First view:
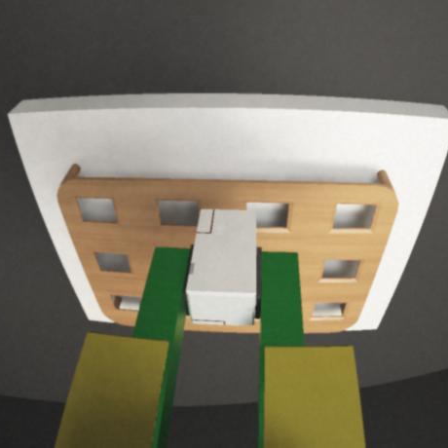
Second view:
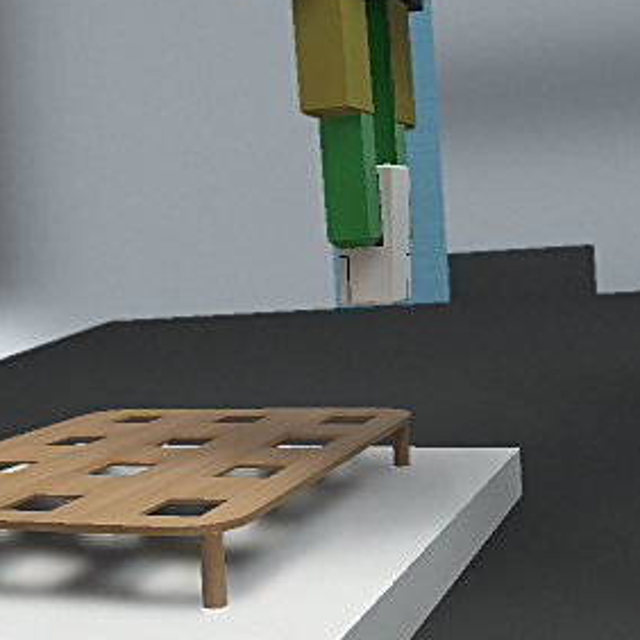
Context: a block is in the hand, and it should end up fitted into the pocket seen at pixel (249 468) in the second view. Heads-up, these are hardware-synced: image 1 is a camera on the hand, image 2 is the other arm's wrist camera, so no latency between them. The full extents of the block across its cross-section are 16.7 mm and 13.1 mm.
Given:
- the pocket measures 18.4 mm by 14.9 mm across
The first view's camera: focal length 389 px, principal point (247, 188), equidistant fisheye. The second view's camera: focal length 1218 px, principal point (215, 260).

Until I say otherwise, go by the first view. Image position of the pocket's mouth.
(267, 217)

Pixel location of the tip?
(229, 225)

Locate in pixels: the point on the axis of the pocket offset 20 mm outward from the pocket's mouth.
(268, 250)

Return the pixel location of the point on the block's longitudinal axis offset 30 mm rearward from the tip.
(222, 300)

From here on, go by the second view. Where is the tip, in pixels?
(376, 301)

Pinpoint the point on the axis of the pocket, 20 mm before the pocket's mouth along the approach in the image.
(244, 387)

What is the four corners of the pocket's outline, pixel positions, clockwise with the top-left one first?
(206, 475), (235, 460), (290, 461), (263, 476)

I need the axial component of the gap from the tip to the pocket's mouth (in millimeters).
39.1 mm

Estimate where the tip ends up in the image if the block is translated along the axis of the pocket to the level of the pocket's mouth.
(386, 459)

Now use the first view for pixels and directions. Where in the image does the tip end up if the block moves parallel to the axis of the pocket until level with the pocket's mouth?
(234, 157)

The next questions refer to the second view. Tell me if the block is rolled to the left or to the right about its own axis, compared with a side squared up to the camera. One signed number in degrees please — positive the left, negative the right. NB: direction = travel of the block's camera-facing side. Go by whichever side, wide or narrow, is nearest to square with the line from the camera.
16

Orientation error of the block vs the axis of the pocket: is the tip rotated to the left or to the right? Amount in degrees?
left, 3°

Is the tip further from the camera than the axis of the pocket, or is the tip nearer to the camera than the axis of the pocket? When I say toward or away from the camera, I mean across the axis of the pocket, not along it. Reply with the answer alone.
further

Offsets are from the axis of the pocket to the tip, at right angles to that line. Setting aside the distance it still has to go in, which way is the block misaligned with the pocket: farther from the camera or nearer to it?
Farther

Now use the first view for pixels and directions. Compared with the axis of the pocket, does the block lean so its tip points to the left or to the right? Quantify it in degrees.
0°

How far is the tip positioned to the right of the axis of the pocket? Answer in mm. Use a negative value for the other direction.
-14.0

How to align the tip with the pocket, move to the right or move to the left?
right
